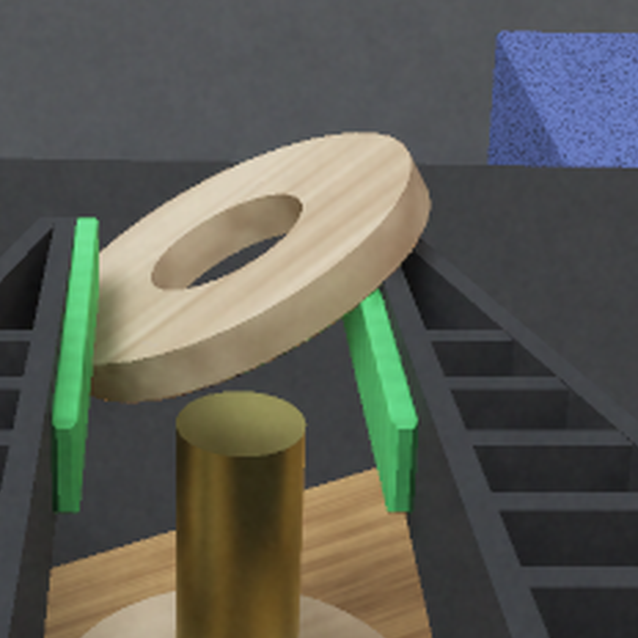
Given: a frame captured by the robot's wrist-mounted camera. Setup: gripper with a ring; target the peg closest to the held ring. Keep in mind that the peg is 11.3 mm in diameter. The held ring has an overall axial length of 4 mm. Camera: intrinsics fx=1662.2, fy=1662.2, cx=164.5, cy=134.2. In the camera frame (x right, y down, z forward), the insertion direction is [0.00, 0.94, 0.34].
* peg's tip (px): [240, 423]
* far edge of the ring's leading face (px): [248, 204]
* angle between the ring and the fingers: 91°
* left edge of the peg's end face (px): [176, 421]
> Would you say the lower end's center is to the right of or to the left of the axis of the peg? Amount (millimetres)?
0.3 mm right
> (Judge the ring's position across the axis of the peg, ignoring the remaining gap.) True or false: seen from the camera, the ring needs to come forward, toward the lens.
True
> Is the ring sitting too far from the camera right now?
Yes
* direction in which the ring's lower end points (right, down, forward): [0.46, 0.84, 0.28]
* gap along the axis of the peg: 12.7 mm
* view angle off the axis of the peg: 60°
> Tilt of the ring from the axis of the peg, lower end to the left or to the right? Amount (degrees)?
28° right
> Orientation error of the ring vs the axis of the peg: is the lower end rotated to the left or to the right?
right
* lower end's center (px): [247, 280]
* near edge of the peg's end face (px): [240, 456]
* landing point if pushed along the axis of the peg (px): [244, 411]
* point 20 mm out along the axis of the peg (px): [244, 210]
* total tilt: 28°
